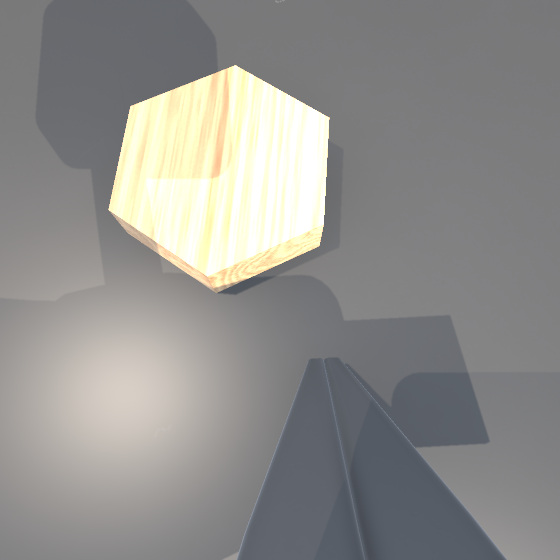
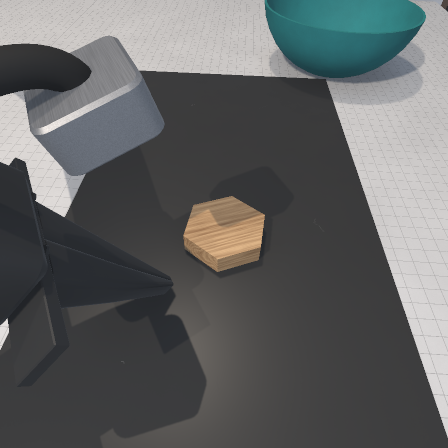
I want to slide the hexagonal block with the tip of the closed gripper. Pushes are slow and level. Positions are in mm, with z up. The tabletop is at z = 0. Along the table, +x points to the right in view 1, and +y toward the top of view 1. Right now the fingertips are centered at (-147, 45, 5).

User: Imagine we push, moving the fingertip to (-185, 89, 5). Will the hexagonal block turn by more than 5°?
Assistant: Yes.
